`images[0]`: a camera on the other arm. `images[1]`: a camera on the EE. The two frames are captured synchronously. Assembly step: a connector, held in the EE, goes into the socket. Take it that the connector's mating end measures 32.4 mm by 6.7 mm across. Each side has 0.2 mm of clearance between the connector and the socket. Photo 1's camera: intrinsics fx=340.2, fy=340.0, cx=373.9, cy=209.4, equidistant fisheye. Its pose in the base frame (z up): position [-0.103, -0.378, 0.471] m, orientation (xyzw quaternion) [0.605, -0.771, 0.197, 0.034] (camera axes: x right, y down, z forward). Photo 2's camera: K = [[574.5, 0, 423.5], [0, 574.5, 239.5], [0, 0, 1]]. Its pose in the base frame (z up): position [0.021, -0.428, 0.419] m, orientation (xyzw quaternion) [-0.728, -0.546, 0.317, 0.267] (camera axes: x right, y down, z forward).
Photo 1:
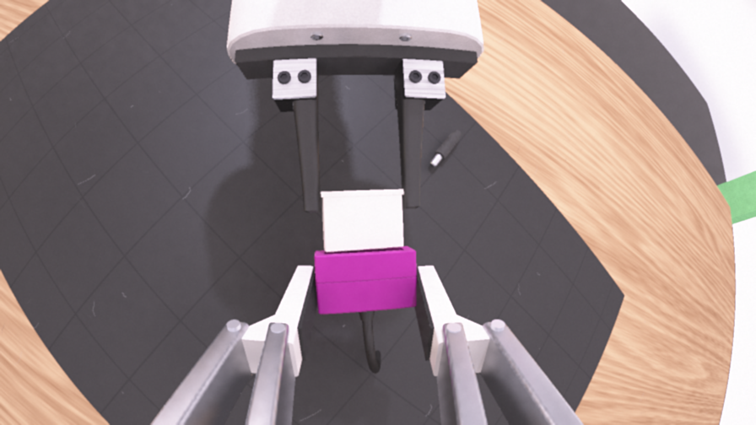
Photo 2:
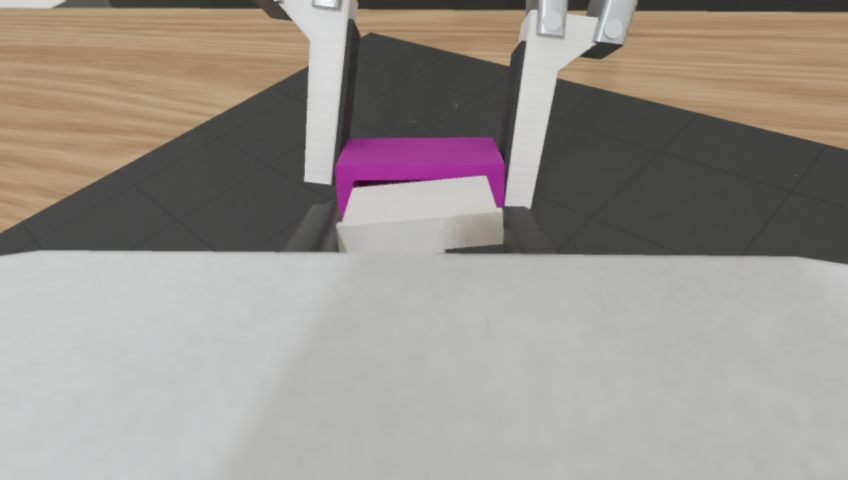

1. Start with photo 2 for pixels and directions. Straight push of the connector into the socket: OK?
No. Turn the connector 5° clockwise, as seen from its rear end. Then push it straight in.

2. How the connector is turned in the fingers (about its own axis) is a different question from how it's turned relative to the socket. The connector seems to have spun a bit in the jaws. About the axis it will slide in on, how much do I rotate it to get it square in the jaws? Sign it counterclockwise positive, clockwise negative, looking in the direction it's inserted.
-6°

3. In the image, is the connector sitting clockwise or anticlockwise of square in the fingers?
anticlockwise
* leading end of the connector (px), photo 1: [363, 248]
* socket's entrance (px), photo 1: [364, 251]
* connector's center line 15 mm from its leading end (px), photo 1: [362, 212]
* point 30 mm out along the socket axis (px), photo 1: [361, 178]
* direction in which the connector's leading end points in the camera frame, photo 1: [0.04, 1.00, 0.03]
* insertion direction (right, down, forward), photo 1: [0.04, 1.00, 0.03]
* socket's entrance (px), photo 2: [420, 193]
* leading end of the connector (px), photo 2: [420, 194]
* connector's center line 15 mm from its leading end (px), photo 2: [420, 218]
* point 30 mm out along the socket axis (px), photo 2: [420, 246]
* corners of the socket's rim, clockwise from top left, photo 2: [352, 180], [488, 179], [487, 206], [354, 207]
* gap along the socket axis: 1.1 mm
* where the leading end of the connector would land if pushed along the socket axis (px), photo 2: [420, 192]
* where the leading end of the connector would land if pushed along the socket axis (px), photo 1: [364, 251]
